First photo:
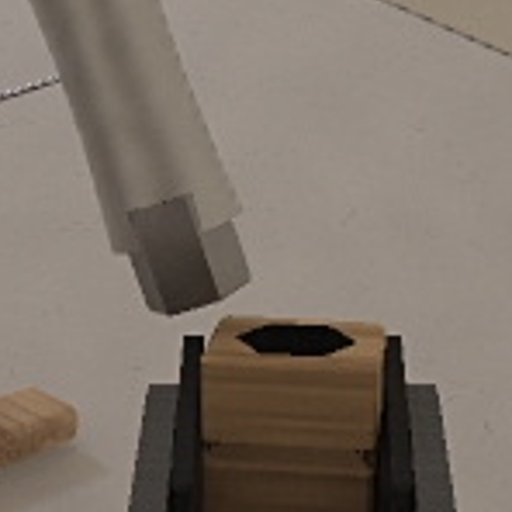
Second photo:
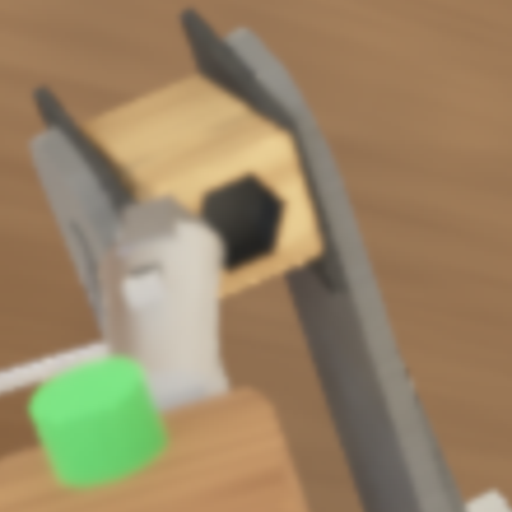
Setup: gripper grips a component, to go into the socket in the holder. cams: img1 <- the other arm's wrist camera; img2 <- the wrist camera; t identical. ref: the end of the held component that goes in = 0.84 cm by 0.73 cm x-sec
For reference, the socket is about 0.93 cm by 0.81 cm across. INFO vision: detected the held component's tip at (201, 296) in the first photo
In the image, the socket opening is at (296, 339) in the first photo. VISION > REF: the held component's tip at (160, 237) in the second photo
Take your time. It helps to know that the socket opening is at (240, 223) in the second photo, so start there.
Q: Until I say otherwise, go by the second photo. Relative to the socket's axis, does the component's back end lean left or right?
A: left

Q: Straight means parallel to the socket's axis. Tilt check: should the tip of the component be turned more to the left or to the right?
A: left

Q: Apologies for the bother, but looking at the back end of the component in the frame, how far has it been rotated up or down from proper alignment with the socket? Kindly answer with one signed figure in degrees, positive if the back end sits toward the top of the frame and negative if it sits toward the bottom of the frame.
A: -6°

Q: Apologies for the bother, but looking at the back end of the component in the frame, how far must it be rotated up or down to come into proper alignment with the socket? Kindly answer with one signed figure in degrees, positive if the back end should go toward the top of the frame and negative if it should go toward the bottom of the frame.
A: +6°

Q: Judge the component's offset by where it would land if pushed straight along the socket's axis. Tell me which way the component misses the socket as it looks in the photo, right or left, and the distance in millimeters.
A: Left, 8 millimeters

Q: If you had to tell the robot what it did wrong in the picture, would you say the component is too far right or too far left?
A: I'd say it's too far left.
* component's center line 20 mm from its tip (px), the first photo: (110, 41)
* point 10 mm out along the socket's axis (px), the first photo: (299, 207)
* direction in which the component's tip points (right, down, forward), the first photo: [0.31, 0.90, 0.31]
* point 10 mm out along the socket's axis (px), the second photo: (282, 257)
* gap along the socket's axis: 2 mm
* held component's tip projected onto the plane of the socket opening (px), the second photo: (151, 230)
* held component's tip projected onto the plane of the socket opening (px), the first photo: (200, 324)
